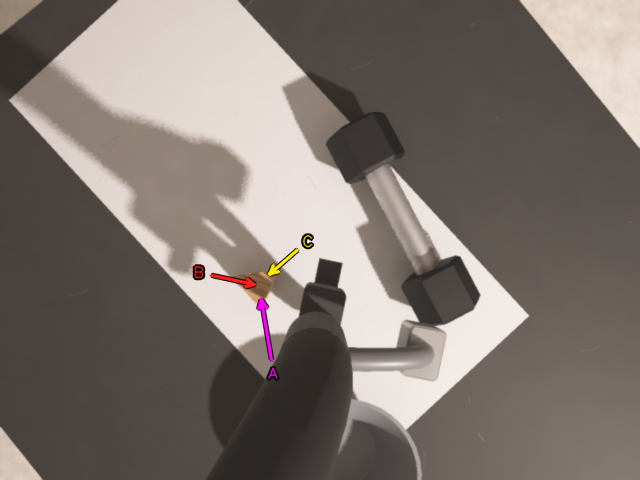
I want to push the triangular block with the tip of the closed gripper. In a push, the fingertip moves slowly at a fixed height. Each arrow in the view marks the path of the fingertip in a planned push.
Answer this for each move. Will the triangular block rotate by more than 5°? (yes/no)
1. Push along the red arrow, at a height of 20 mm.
yes
